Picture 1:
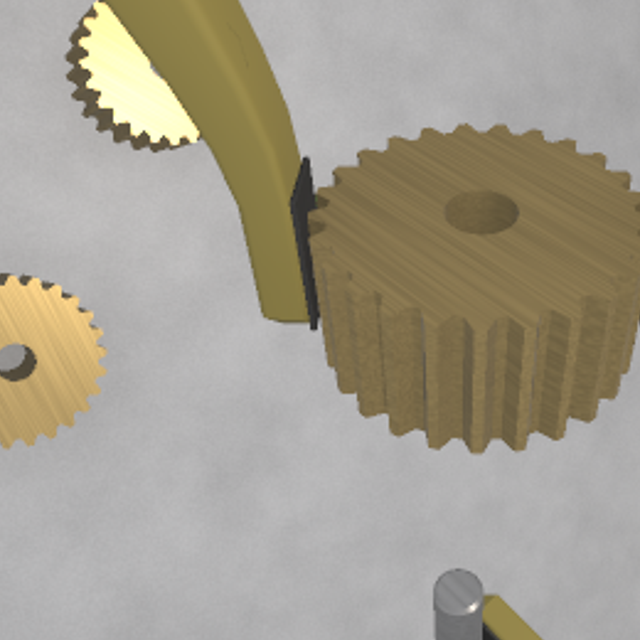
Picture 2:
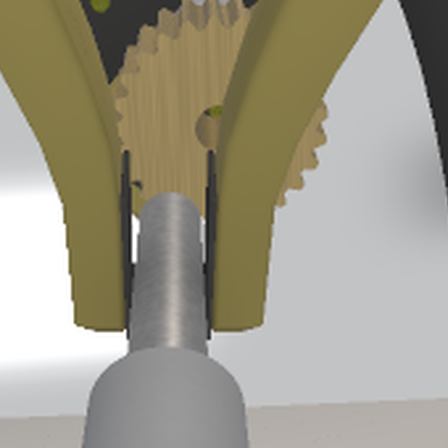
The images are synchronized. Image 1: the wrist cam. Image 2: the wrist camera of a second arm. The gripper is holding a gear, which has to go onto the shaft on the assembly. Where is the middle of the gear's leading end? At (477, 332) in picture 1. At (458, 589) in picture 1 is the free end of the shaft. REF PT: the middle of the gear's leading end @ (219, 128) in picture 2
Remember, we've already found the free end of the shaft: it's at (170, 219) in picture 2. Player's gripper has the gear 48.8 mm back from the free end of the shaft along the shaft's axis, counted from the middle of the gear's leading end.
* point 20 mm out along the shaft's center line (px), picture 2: (171, 163)
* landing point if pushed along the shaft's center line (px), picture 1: (473, 539)
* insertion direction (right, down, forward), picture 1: [0.01, 0.73, 0.68]
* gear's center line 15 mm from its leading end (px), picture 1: (480, 241)
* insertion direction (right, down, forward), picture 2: [-0.01, 0.54, -0.84]
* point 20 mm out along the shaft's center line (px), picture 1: (458, 519)
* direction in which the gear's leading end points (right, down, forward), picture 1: [0.00, 0.73, 0.68]

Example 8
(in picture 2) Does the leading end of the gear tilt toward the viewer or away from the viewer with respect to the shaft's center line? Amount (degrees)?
away, 0.2°

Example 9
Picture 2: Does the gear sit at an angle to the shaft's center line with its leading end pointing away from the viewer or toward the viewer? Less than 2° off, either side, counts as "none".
none
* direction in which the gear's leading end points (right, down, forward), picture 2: [-0.01, 0.54, -0.84]

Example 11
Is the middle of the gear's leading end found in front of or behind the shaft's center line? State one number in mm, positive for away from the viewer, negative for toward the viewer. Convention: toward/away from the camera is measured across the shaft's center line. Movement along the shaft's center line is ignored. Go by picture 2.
5.1
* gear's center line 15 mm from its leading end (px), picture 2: (216, 102)
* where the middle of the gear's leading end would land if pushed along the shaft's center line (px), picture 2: (232, 250)
